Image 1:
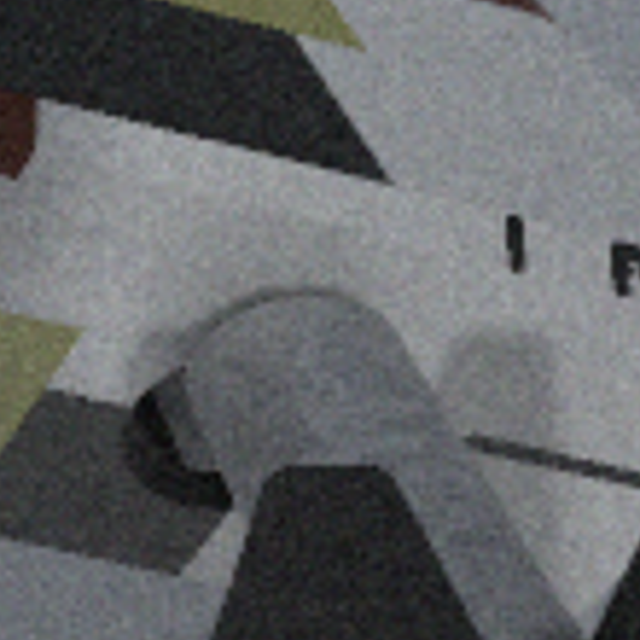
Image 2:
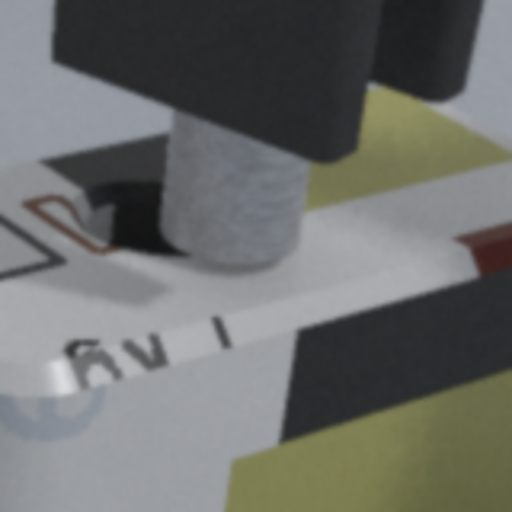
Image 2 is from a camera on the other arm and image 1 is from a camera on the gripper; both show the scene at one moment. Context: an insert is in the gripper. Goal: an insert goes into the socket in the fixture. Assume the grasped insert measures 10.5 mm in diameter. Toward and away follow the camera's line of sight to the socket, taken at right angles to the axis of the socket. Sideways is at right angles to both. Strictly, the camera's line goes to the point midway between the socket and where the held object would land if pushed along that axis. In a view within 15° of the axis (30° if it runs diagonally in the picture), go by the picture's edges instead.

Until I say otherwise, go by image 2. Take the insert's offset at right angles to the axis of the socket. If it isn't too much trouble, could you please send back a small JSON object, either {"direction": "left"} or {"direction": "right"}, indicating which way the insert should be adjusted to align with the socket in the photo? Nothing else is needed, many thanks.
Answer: {"direction": "left"}

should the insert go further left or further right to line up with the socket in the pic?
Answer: further left

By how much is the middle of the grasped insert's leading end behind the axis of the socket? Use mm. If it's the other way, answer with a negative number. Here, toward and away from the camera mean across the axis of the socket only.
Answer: -3.4

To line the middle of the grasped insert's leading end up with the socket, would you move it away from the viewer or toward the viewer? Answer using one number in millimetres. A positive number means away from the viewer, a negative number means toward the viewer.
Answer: 3.4

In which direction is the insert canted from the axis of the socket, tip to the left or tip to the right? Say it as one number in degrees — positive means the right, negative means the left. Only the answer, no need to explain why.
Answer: 1

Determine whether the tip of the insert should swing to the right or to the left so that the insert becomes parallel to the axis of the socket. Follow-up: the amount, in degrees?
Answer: 1° left

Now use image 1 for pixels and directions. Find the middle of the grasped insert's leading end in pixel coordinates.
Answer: (291, 367)

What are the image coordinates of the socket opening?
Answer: (250, 430)

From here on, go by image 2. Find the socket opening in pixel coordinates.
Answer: (155, 217)

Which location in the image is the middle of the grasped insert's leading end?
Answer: (230, 232)

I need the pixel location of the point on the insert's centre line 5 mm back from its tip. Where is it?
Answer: (237, 170)

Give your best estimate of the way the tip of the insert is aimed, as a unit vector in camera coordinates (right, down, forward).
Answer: [-0.11, 0.82, 0.56]

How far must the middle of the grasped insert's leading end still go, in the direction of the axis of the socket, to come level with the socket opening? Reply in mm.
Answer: 1.3 mm

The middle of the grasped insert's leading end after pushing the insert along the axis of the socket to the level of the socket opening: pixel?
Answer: (228, 247)

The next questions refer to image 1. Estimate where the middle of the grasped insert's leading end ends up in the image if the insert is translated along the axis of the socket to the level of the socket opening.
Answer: (279, 343)

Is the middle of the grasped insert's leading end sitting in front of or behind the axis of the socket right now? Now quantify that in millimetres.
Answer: 5.8 mm in front
